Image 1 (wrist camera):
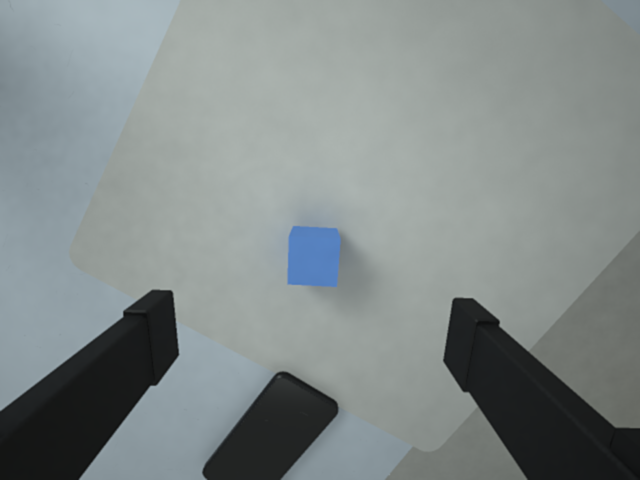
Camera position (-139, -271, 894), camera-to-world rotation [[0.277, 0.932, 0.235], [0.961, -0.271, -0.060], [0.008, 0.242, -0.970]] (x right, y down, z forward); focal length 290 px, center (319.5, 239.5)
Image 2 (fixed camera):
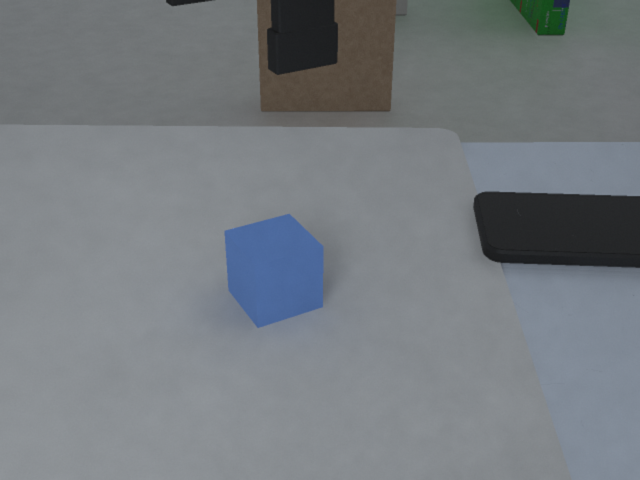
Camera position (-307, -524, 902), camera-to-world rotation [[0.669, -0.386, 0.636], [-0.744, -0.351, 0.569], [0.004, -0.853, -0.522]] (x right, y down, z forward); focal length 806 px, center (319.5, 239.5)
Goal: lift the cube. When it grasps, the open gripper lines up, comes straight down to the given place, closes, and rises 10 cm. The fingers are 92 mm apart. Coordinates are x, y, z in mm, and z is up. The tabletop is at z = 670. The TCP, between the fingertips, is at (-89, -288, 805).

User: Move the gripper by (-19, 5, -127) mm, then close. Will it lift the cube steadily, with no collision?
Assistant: No.

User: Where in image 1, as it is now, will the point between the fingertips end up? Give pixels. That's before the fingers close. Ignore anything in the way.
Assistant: (314, 212)

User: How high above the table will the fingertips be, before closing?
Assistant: 8 mm

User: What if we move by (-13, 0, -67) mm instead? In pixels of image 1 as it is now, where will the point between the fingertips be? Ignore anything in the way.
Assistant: (307, 241)

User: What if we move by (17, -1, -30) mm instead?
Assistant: (323, 325)

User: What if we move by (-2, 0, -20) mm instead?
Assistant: (312, 297)

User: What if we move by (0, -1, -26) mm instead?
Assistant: (311, 295)

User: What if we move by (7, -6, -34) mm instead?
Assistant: (304, 304)

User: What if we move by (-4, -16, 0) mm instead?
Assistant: (266, 329)

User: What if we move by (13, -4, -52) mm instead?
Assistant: (314, 297)

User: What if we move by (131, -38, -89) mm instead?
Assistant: (315, 426)
